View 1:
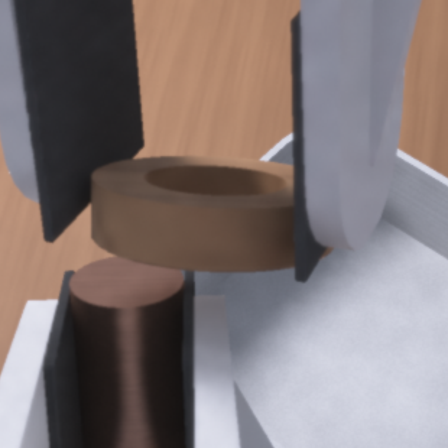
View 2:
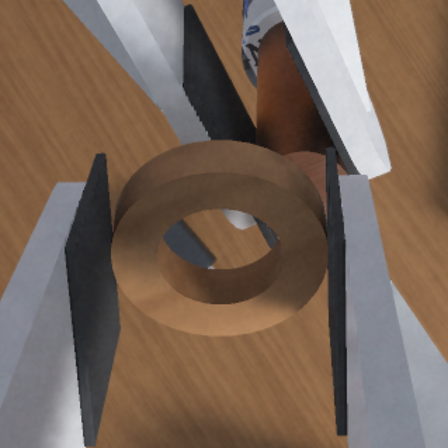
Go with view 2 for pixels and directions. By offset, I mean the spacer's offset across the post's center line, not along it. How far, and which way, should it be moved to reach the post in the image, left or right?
9.9 mm right
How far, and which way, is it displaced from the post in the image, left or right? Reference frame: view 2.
9.9 mm left
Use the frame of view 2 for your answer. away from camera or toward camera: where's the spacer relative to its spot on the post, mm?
away from camera, 0.6 mm
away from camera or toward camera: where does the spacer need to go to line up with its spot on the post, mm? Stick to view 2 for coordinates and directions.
toward camera, 0.6 mm
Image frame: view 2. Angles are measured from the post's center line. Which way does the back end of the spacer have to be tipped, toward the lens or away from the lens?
Toward the lens
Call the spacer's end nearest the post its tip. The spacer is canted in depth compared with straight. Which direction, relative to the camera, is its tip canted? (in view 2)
Toward the camera
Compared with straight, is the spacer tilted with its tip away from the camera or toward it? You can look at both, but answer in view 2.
It's tilted with its tip toward the camera.
